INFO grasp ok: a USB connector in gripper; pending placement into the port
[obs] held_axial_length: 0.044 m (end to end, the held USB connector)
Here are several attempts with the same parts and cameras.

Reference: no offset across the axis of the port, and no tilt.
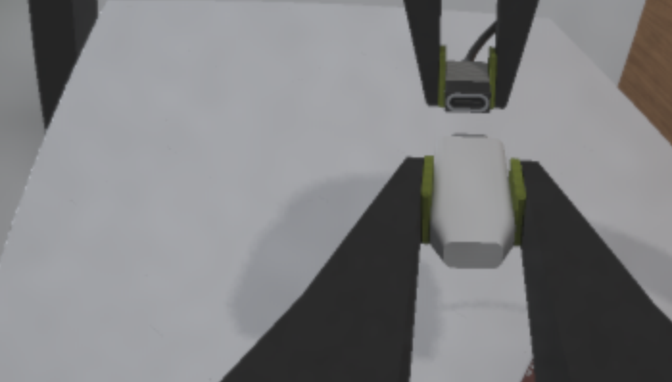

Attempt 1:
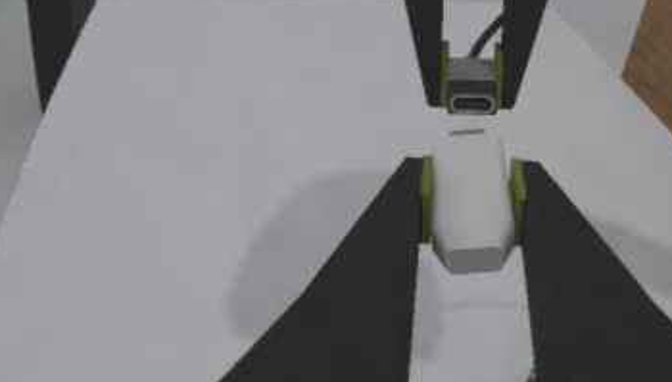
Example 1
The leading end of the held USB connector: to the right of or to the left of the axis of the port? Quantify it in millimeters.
Left, 1.4 mm
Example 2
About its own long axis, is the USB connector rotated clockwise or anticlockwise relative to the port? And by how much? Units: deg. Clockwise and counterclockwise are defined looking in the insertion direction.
Anticlockwise, 7°
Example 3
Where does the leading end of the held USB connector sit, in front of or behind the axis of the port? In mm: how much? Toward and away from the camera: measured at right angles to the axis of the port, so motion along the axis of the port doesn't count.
Behind, 3.2 mm
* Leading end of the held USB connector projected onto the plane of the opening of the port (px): (466, 117)
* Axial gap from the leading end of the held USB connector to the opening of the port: 9.2 mm
